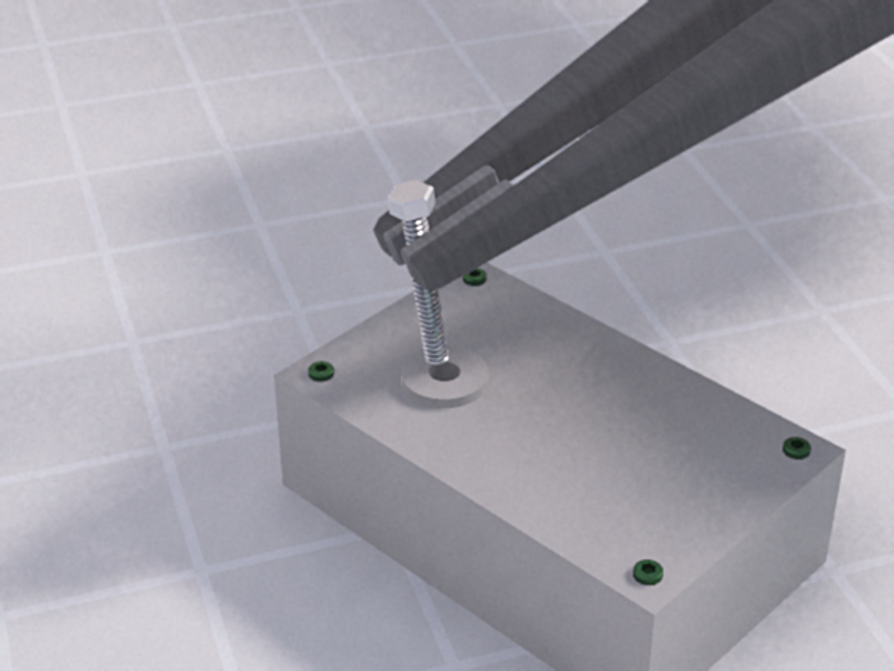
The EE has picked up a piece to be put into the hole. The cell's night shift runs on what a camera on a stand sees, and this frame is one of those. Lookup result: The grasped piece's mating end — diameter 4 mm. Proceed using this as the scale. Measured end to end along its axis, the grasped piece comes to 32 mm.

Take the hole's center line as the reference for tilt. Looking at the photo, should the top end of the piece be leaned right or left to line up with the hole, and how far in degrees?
Right, 7°
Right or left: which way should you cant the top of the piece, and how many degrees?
Right, 7 degrees
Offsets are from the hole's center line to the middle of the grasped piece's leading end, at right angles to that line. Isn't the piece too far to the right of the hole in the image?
No
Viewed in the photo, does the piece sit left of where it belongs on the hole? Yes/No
Yes
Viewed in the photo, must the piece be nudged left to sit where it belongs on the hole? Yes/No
No
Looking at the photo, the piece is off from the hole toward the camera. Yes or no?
No
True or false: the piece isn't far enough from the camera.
False
